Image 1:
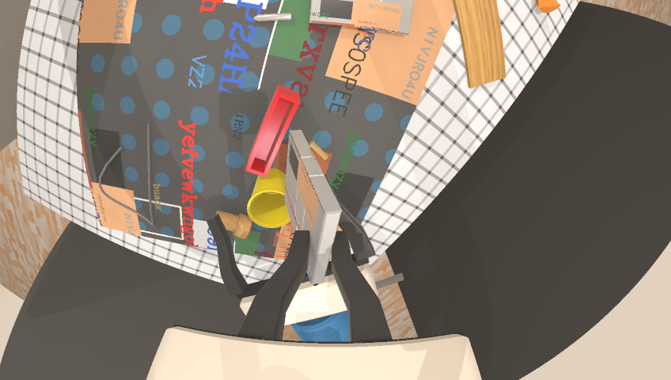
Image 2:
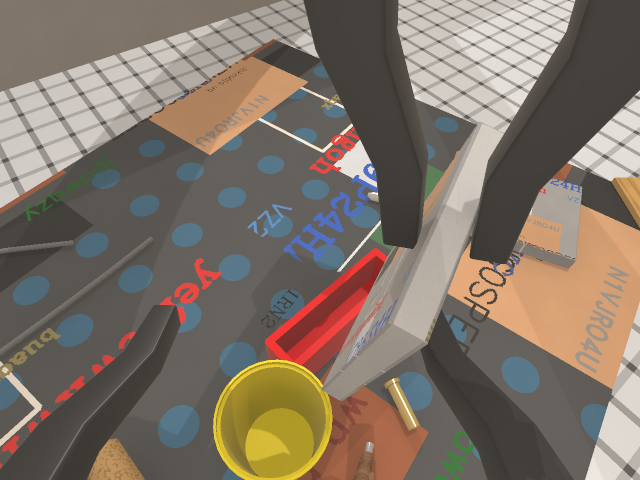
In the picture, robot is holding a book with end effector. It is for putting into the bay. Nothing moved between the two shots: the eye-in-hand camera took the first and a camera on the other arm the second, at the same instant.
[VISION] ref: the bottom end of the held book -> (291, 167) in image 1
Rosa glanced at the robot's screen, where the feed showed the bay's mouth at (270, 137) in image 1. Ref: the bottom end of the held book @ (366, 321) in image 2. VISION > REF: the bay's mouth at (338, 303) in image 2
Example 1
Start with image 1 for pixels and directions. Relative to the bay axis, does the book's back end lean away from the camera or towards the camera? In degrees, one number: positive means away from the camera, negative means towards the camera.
5
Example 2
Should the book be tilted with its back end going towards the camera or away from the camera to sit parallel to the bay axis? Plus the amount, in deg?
towards, 5°
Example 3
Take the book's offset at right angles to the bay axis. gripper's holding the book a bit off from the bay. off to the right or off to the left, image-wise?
to the right
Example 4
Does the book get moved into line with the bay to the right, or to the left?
left
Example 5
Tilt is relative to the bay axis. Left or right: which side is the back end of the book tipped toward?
Right
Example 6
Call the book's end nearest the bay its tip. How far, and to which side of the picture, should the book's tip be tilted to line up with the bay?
11° to the right
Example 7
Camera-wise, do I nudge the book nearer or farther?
nearer
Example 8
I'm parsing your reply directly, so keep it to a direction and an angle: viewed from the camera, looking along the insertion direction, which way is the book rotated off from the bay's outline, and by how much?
counterclockwise 19°
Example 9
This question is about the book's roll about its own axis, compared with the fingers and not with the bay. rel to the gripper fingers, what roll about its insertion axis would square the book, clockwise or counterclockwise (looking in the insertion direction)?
counterclockwise
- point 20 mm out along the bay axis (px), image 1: (269, 147)
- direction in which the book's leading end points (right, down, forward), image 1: [-0.33, -0.63, 0.70]
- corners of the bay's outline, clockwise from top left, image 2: (274, 341), (376, 255), (394, 270), (293, 361)
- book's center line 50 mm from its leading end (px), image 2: (403, 278)
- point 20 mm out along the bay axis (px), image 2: (340, 284)
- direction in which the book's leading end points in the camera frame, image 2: [-0.16, 0.47, 0.87]
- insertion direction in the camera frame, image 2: [-0.02, 0.60, 0.80]
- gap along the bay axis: 25.5 mm
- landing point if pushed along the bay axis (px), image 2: (360, 344)
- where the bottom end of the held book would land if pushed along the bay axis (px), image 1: (291, 153)
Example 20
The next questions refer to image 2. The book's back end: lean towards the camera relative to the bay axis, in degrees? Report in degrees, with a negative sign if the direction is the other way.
7
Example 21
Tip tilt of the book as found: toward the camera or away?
As found, the tip is tilted 7° away from the camera.
